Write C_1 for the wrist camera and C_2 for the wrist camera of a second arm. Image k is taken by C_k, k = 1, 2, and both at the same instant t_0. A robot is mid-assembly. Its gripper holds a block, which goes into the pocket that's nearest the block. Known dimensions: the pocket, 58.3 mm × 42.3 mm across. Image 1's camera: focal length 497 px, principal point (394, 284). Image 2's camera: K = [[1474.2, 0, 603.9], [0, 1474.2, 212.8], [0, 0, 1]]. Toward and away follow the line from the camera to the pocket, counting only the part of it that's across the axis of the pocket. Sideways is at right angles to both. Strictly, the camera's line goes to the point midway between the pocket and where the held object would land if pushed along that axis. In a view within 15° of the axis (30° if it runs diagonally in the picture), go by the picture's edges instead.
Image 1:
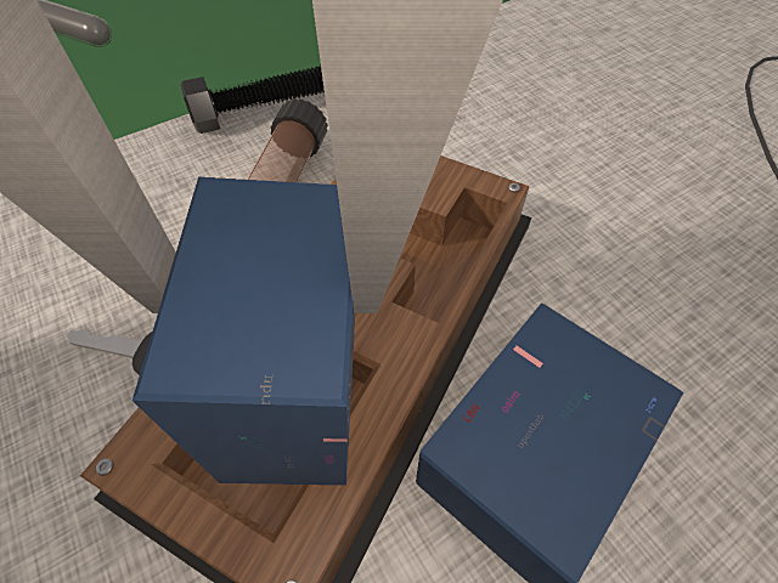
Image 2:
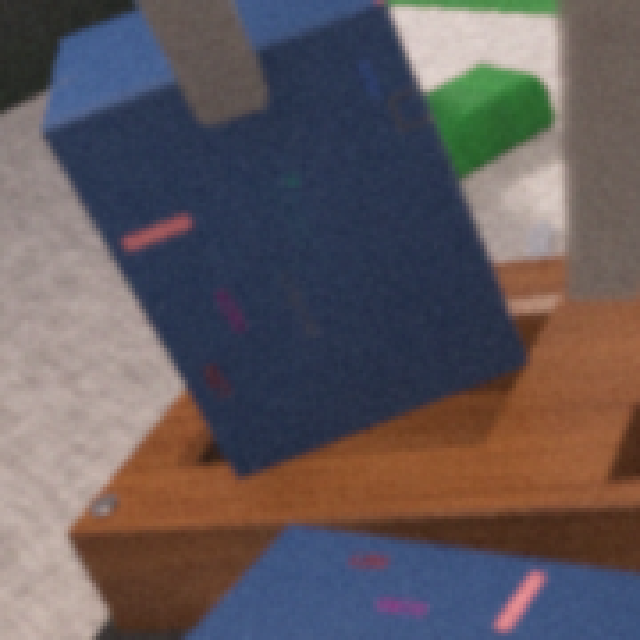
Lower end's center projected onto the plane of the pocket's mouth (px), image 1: (296, 404)
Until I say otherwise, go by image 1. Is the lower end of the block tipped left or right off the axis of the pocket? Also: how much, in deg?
Left, 3 deg
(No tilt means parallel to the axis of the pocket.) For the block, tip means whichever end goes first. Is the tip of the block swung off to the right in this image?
No.
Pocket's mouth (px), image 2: (372, 378)
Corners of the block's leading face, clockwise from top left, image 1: (251, 325), (351, 329), (343, 482), (224, 480)
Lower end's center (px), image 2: (375, 367)
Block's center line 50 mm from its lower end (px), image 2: (262, 131)
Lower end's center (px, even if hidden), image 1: (293, 397)
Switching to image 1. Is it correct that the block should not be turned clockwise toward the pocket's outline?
No
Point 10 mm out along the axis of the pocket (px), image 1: (265, 399)
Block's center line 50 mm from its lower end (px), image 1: (274, 323)
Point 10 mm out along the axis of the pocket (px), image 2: (353, 333)
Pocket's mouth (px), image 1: (272, 411)
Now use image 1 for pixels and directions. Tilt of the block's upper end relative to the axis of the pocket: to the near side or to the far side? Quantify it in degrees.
Near side, 4 deg
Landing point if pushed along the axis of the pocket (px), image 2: (386, 395)
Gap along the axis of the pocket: 6.0 mm
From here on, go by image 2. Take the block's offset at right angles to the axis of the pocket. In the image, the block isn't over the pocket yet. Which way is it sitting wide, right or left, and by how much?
Right, 1.3 mm
